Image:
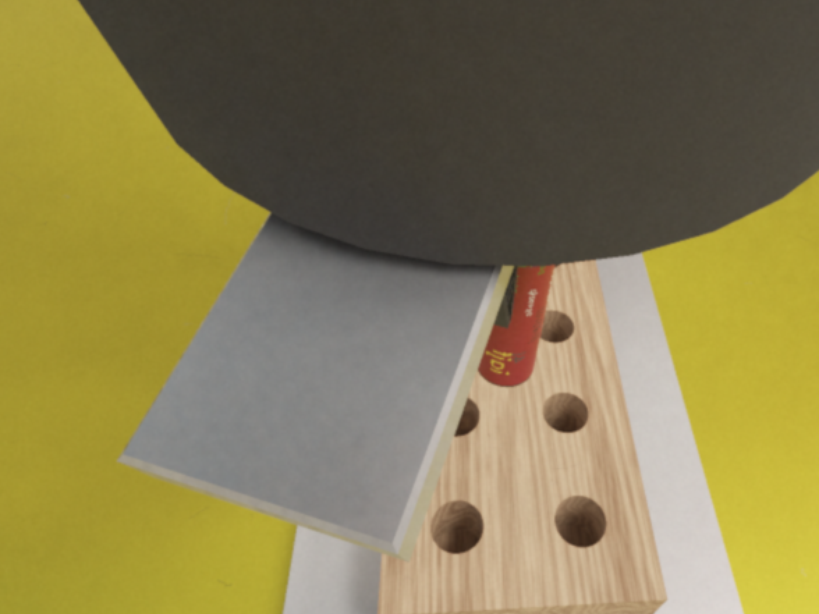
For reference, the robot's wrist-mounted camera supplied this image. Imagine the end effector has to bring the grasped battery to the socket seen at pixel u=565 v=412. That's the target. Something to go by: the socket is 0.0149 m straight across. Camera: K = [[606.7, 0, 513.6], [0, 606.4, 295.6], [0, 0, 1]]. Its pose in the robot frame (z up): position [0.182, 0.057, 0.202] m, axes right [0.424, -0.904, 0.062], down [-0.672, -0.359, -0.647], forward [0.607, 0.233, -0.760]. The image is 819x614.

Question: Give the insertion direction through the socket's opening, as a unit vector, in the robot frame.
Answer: [0.00, 0.00, -1.00]

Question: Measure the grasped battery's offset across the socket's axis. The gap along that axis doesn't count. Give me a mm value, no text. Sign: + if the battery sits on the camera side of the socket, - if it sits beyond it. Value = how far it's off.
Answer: 17.9

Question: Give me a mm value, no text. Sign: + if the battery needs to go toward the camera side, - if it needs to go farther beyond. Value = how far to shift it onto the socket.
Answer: -17.9

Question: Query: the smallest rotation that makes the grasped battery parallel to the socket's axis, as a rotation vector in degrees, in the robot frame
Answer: [-1, -4, 0]

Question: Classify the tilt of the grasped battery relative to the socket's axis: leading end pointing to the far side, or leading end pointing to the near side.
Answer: Near side

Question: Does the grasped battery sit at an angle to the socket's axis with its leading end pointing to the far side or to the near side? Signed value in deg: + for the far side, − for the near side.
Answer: -4

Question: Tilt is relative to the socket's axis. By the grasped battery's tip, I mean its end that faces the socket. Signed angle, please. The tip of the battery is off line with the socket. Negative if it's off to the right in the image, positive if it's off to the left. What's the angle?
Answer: 2°

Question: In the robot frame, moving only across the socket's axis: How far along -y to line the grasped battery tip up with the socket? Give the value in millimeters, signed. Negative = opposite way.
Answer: 13.6

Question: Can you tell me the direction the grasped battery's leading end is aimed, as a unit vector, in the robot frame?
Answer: [-0.07, 0.01, -1.00]

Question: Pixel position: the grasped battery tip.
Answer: [504, 364]

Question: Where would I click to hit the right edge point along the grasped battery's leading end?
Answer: [533, 370]

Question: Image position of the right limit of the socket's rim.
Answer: [588, 416]

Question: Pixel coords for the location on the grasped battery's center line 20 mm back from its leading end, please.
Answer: [513, 309]

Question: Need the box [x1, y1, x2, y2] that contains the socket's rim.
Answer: [542, 392, 588, 433]

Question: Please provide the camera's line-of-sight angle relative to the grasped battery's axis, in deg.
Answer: 38

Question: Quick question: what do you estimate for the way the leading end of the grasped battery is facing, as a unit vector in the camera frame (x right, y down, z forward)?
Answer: [-0.10, 0.69, 0.71]

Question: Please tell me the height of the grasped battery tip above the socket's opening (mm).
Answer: 47.2

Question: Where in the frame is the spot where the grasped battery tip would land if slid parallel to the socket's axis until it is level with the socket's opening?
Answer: [497, 451]

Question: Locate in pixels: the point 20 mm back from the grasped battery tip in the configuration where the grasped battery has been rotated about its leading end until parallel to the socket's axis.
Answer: [509, 313]

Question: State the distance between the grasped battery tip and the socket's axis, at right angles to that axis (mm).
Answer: 26.0
